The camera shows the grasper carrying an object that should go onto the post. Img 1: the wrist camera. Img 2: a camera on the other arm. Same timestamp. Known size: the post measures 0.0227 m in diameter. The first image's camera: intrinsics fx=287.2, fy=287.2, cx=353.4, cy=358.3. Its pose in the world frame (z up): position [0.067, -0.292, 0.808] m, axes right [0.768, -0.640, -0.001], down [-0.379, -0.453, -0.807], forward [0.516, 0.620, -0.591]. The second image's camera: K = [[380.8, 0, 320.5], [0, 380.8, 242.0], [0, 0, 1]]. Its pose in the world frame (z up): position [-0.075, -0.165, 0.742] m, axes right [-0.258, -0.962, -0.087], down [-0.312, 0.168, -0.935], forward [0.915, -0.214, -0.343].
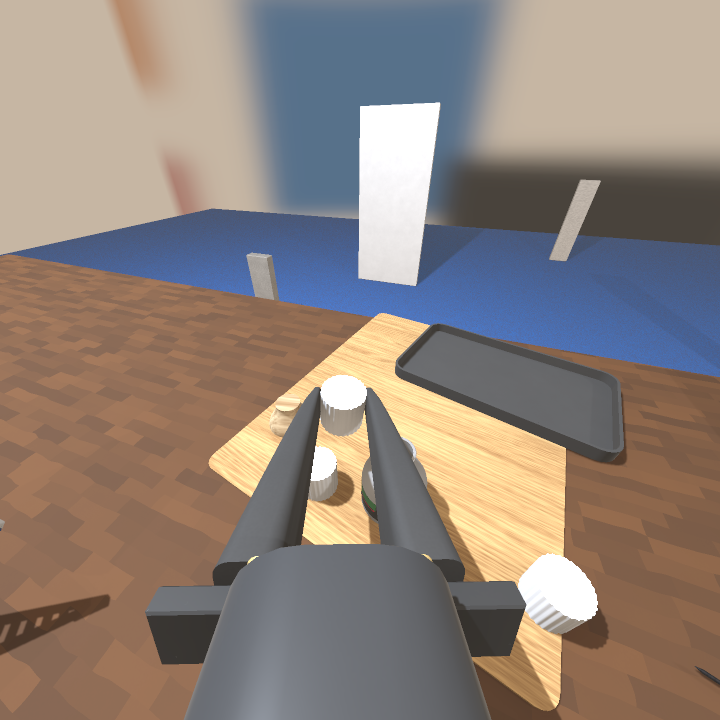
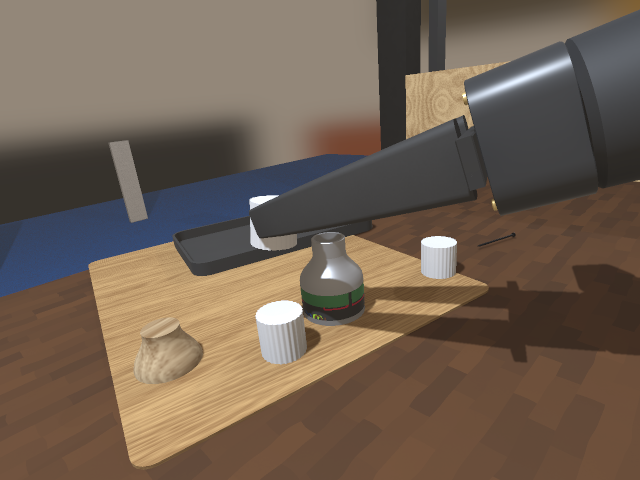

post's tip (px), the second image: (327, 237)

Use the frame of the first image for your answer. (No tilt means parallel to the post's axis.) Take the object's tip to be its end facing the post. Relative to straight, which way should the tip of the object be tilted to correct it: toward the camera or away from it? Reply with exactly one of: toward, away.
toward

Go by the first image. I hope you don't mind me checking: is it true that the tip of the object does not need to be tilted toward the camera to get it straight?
No
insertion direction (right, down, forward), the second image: [0.09, 0.94, 0.34]
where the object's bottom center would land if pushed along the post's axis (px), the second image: (275, 254)
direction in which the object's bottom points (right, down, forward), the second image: [-0.04, 0.95, 0.31]

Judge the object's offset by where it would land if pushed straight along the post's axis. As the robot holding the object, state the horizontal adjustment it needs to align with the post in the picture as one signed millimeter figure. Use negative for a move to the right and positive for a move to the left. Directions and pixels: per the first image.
-37.1 mm

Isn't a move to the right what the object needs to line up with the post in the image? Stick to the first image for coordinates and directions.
Yes
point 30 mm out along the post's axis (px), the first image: (402, 417)
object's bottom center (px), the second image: (273, 242)
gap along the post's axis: 7.8 mm
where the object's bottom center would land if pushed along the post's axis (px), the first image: (341, 426)

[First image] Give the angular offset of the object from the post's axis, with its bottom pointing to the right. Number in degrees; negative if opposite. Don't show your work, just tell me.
-5

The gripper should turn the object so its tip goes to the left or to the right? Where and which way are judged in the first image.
So the tip goes to the right.
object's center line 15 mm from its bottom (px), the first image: (342, 403)

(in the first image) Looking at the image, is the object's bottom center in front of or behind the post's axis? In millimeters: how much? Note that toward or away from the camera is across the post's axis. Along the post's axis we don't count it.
16.5 mm behind
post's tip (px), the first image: (398, 450)
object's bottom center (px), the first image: (341, 418)

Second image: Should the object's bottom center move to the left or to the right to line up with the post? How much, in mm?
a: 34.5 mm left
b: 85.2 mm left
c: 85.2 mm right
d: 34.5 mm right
d
